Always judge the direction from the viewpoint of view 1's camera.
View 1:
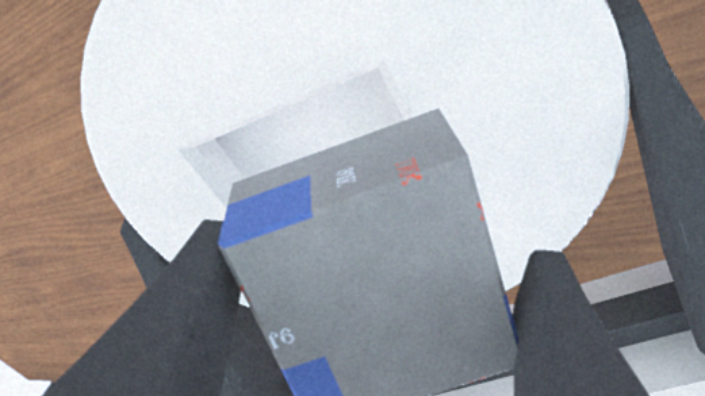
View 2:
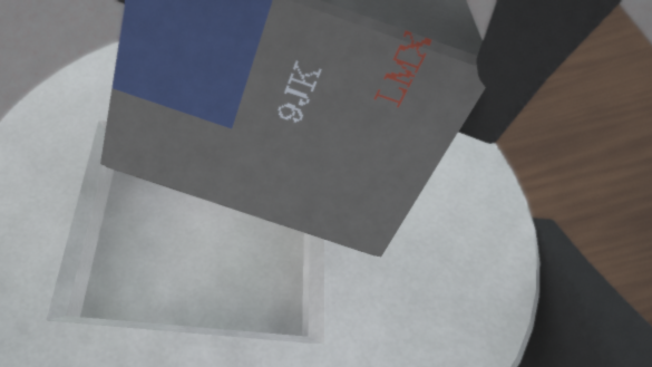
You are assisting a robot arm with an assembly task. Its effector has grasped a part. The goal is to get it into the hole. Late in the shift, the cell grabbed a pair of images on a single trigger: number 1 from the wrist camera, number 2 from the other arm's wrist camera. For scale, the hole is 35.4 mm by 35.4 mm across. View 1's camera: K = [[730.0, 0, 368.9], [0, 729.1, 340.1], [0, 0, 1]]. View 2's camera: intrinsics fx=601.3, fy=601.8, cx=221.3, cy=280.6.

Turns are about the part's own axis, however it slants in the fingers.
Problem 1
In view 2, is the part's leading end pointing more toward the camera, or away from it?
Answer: away
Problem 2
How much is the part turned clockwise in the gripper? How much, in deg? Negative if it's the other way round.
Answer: -23
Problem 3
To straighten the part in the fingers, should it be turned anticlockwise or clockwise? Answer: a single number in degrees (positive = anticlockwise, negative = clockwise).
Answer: -23
